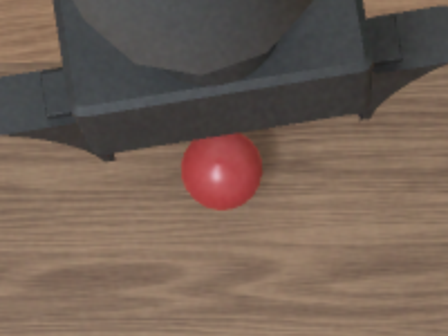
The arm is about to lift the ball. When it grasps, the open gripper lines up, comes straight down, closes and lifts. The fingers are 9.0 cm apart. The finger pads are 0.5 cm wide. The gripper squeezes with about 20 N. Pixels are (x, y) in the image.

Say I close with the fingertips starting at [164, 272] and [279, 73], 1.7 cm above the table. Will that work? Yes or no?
Yes
